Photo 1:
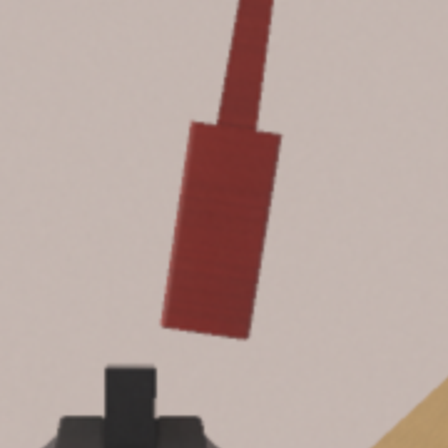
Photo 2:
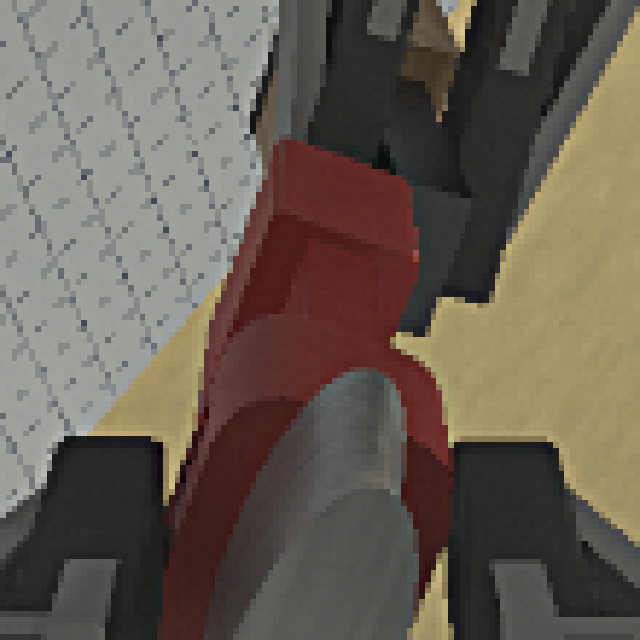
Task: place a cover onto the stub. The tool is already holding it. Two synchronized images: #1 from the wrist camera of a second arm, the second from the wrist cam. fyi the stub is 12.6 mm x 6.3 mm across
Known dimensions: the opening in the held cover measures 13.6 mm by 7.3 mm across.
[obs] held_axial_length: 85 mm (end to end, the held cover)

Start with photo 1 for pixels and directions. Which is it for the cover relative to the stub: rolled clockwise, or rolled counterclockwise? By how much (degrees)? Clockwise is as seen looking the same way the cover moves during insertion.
clockwise, 3 degrees

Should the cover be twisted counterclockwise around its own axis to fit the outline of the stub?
yes

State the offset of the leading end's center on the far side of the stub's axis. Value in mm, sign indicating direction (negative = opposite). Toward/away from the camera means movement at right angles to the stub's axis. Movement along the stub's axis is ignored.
+0.3

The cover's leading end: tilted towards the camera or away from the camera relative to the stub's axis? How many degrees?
away, 6 degrees

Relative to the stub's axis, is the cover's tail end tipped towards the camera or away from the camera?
towards

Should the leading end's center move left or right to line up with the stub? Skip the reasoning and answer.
left

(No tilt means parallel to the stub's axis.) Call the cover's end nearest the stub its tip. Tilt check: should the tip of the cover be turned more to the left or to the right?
right

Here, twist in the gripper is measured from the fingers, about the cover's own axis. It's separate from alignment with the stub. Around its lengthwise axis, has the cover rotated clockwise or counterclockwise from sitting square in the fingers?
clockwise
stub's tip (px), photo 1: (130, 366)
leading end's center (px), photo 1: (204, 327)
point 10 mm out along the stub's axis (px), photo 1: (130, 288)
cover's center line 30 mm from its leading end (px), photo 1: (241, 90)
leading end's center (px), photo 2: (307, 258)
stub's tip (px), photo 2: (413, 261)
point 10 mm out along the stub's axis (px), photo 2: (430, 311)
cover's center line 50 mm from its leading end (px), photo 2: (303, 466)
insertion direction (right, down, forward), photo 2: [-0.11, -0.42, 0.90]
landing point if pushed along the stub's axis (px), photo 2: (301, 234)
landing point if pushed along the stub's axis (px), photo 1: (204, 366)
